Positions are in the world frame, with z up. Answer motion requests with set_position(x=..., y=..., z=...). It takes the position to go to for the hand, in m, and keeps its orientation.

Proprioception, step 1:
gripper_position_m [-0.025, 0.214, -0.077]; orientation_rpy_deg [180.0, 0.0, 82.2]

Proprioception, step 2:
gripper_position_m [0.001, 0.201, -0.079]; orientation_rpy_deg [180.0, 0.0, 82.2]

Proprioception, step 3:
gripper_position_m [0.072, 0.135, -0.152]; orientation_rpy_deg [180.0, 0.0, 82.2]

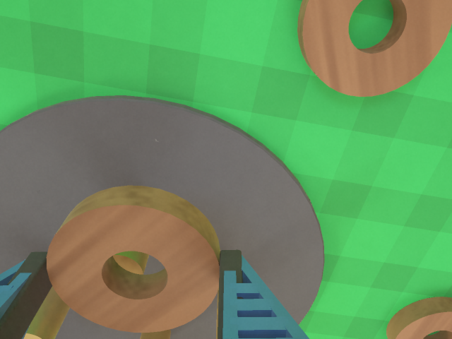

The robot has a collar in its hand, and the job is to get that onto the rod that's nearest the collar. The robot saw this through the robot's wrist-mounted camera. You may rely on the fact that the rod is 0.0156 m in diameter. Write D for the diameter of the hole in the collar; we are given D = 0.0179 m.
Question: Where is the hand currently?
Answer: [0.072, 0.135, -0.152]
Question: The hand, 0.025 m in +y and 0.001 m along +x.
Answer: set_position(x=0.073, y=0.160, z=-0.152)
